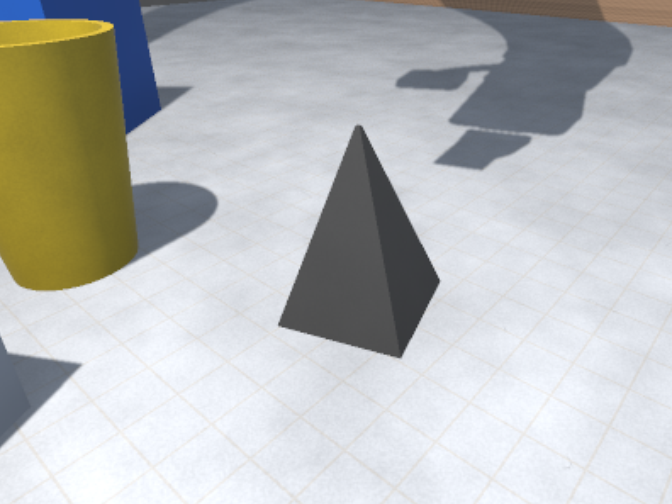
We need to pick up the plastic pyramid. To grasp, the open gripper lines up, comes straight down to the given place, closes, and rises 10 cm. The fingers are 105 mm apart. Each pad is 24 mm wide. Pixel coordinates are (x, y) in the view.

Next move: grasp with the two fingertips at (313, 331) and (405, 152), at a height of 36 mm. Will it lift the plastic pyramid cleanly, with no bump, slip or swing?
Yes.
